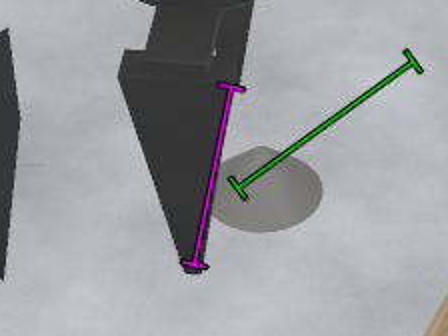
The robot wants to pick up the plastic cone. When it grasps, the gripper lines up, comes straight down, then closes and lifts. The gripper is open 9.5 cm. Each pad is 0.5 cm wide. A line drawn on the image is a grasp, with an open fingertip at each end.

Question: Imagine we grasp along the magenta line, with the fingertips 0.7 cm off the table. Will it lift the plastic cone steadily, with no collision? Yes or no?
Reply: No
